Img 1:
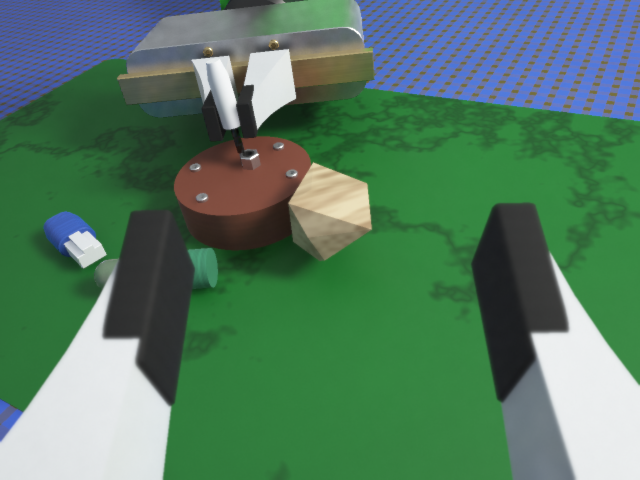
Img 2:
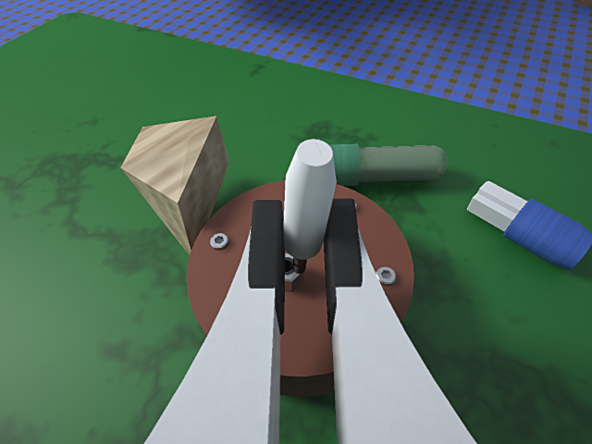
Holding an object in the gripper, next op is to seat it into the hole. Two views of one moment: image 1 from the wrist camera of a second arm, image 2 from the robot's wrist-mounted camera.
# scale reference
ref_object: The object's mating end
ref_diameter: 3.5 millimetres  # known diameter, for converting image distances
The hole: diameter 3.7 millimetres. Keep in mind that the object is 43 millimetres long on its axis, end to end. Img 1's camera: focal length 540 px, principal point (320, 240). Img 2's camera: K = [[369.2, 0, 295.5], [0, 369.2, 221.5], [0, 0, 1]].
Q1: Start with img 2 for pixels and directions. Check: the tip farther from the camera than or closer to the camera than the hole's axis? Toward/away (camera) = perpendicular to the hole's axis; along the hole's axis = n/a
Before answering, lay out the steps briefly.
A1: Img 2: tip at (298, 268), hole at (285, 266)
Img 1: tip at (241, 152), hole at (248, 153)
Let g be the gap along the axis, d the offset away from img 2's camera, and s the offset to the right in img 2
s ≈ 3.4 mm
In img 2 it looks -1.0 mm out along the axis: 0.52 g + 0.85 d - 0.03 s = -1.0
In img 1 it looks 1.2 mm out along the axis: 0.86 g - 0.5 d + 0.09 s = 1.2
Solving: g = 0.3 mm, d = -1.2 mm
Final answer: Closer
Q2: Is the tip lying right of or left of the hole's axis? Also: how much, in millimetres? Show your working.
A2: Tip at (298, 268), hole at (285, 266)
Gap along the axis ≈ 0.3 mm
Pushed straight in, it lands at (298, 269)
Its miss has a component of 12.8 px right
Scale that way ≈ 3.81 px/mm
Offset = 12.8 / 3.81 = 3.4 mm
Final answer: 3.4 mm right
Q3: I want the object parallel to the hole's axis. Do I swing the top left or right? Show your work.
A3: Tip at (298, 268)
30 mm back along its center line: (308, 200)
If it were straight, that would be at (295, 190)
The difference has a component of 11.6 px right
At about 5.12 px/mm, that's 11.6 / 5.12 = 2.3 mm
Its top leans asin(2.3 / 30) = 4° that way, so its tip points left
Final answer: Left
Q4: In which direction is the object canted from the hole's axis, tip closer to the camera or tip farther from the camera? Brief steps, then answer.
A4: If it were straight, the object would be seen about 31° from end-on
It's seen about 26° from end-on
Its top leans 31 - 26 = 5° closer to the camera, so its tip points farther from the camera
Final answer: Farther
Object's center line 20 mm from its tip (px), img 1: (229, 112)
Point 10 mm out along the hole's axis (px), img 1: (244, 134)
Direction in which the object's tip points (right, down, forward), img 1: [0.20, 0.80, 0.57]
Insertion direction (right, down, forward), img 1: [0.12, 0.75, 0.65]
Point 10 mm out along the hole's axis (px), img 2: (283, 244)
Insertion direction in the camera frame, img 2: [0.03, 0.61, 0.79]
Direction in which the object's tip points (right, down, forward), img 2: [-0.05, 0.54, 0.84]
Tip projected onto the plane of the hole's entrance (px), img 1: (241, 153)
